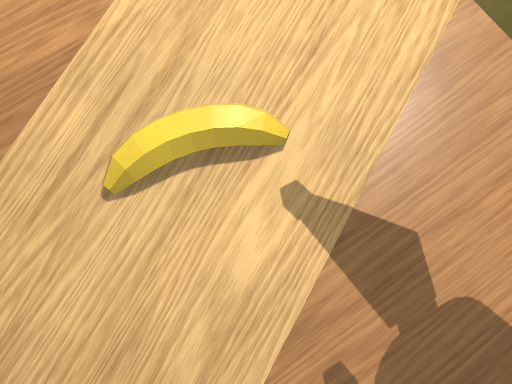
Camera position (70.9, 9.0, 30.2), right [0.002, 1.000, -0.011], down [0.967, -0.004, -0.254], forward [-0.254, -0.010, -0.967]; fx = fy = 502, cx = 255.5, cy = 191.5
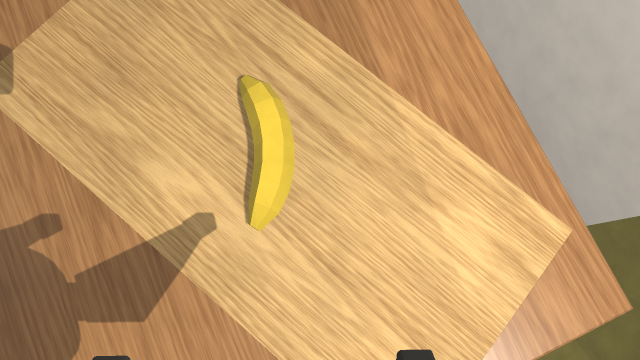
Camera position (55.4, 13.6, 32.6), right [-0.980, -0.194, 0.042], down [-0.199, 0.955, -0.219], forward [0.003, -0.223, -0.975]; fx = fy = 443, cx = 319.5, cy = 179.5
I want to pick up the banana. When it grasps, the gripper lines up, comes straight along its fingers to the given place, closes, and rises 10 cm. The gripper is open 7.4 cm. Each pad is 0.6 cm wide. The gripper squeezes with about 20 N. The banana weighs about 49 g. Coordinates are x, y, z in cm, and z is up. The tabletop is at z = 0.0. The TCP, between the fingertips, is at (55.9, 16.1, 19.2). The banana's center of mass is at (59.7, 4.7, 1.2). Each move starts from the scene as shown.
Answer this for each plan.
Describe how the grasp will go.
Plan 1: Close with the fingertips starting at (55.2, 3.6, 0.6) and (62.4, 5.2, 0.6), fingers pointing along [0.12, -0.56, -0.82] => It's held firmly, and lifts cleanly.
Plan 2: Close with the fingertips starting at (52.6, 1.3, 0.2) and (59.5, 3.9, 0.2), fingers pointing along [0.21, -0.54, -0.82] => A finger hits the banana on the way in.
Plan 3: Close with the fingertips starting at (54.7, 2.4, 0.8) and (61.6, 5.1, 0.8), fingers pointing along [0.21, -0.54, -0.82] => It's held firmly, and lifts cleanly.
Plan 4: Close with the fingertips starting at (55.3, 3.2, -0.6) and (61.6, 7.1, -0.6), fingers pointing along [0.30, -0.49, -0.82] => A finger hits the table on the way in.
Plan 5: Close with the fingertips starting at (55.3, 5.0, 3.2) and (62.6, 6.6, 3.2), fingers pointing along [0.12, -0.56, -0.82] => The fingers miss it, and close on air.
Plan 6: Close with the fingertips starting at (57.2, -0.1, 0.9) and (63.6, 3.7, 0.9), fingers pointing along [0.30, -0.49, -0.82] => It's held firmly, and lifts cleanly.
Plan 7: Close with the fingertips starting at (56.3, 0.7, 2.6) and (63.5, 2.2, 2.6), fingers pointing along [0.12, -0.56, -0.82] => It slips out of the fingers as they lift.
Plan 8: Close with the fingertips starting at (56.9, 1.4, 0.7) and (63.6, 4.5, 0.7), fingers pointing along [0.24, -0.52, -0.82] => It's held firmly, and lifts cleanly.
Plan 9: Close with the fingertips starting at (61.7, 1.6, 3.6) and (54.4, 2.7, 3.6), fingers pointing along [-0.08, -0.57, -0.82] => The fingers miss it, and close on air.
